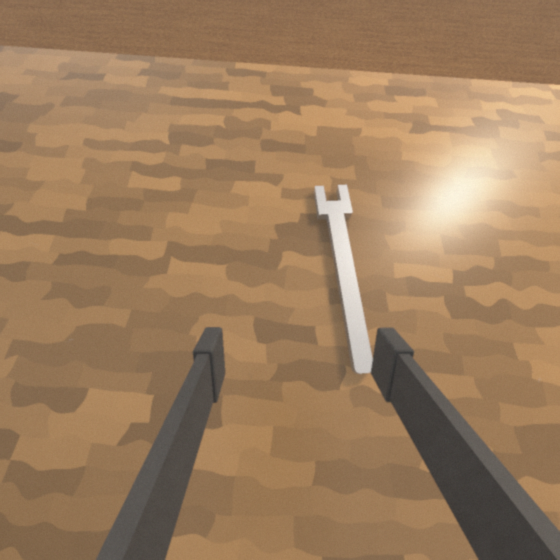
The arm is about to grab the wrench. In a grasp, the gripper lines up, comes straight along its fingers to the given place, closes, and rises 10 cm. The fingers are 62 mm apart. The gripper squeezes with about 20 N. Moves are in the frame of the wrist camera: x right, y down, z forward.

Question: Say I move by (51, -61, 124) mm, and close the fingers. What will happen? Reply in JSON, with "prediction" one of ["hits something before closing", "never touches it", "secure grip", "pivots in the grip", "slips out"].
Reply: {"prediction": "secure grip"}

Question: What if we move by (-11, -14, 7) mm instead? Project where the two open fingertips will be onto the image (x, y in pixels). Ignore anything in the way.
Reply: (203, 314) and (343, 315)

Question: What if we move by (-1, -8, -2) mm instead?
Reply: (221, 333) and (372, 333)

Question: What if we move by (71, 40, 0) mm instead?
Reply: (396, 448) and (543, 447)

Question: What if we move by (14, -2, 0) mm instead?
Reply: (259, 346) and (407, 346)
